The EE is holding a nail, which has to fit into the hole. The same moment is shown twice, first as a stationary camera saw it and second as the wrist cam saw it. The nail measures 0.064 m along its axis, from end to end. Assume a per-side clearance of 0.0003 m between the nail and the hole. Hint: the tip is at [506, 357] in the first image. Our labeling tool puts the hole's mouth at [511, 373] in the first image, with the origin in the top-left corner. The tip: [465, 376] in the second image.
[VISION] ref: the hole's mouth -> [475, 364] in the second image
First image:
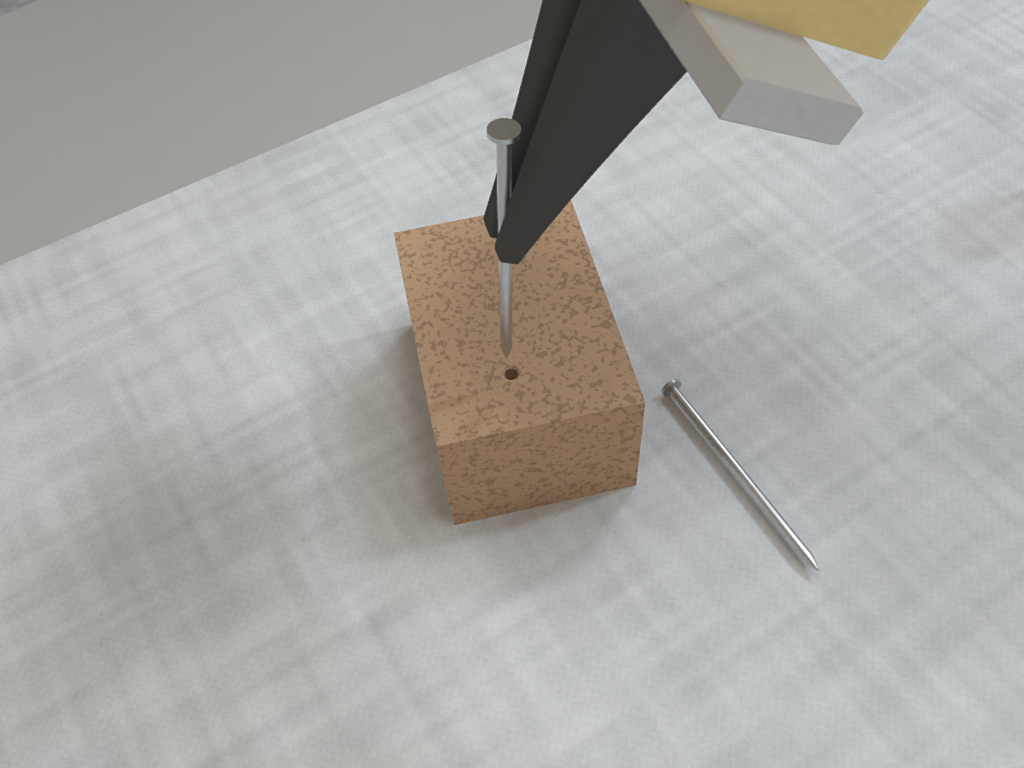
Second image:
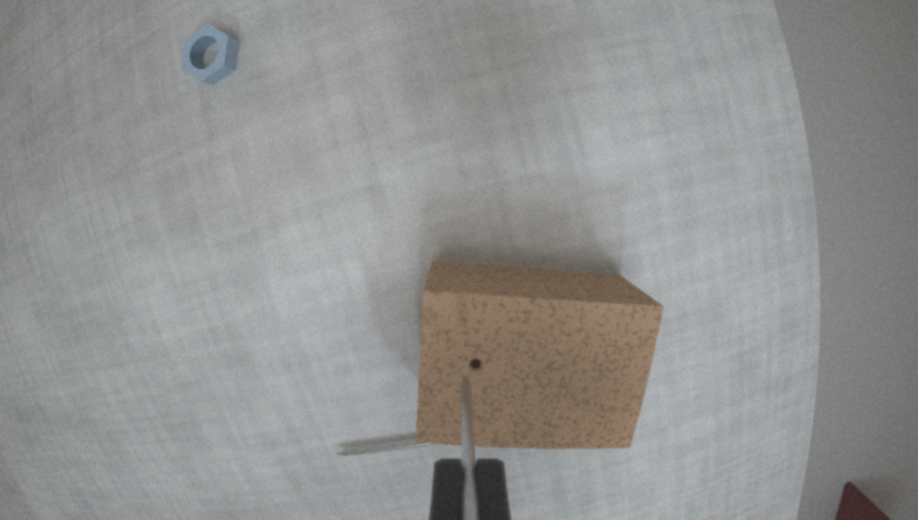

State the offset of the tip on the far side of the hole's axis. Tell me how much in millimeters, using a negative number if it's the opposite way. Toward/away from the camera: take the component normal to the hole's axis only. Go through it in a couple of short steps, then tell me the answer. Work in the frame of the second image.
The second image: tip at [465, 376], hole at [475, 364]
The first image: tip at [506, 357], hole at [511, 373]
Let g be the gap along the axis, d the offset away from the second image's camera, and s the offset to the right in the second image
s ≈ -2.9 mm
In the second image it looks 2.8 mm out along the axis: 0.42 g + 0.91 d + 0.02 s = 2.8
In the first image it looks 3.5 mm out along the axis: 0.59 g + 0.22 d + 0.78 s = 3.5
Solving: g = 10.4 mm, d = -1.7 mm
=> -1.7

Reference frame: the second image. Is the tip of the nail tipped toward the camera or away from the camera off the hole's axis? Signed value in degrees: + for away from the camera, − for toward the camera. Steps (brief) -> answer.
If it were straight, the nail would be seen about 26° from end-on
It's seen about 29° from end-on
Its rear end leans 29 - 26 = 3° away from the camera, so its tip points toward the camera
=> -3
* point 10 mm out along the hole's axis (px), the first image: [508, 347]
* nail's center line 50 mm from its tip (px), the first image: [504, 190]
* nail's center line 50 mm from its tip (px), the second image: [470, 515]
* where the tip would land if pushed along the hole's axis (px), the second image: [465, 360]
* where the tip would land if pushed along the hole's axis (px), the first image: [509, 384]
